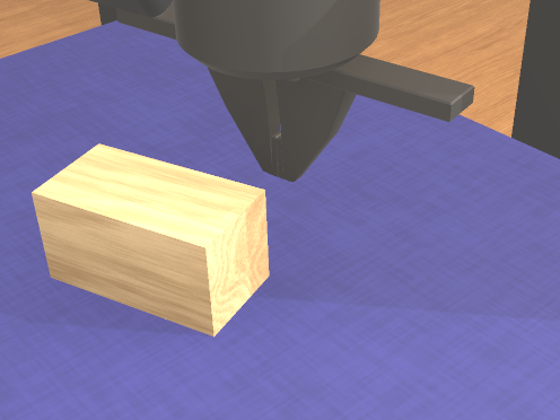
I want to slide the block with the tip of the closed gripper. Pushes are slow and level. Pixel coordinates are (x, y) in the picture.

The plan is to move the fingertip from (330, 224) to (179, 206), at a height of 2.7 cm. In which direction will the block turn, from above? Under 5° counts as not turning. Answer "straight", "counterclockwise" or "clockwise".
counterclockwise
